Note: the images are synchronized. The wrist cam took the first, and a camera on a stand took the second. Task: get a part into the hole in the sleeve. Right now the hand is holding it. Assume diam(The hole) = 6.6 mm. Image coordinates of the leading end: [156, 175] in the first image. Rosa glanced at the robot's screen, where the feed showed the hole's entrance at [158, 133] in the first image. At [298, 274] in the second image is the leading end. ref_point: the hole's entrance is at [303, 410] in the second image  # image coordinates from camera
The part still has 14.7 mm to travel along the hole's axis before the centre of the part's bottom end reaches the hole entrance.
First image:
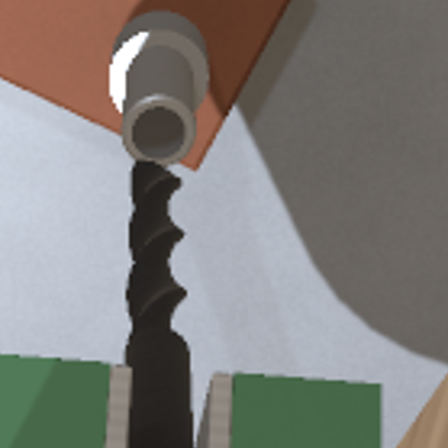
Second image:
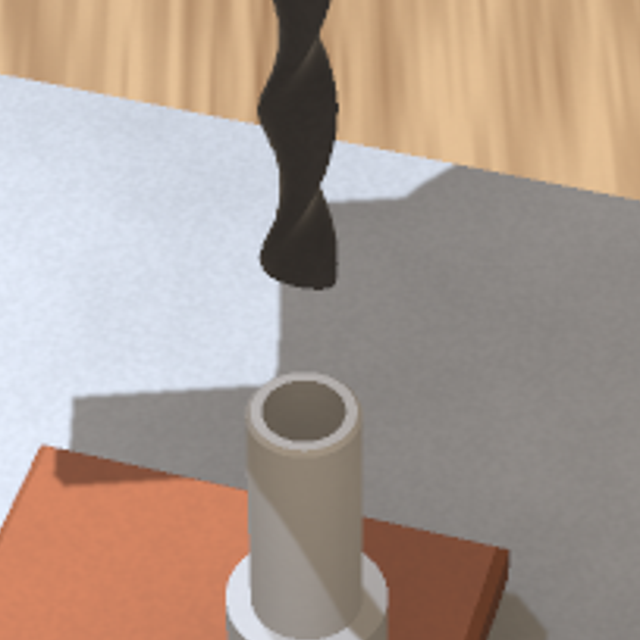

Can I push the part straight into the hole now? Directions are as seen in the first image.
Yes. It's lined up and straight, so guide it straight in.
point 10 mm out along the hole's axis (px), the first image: [158, 161]
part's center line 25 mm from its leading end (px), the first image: [156, 264]
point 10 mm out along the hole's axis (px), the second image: [302, 318]
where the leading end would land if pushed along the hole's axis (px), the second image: [300, 411]
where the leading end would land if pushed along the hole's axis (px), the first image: [156, 133]
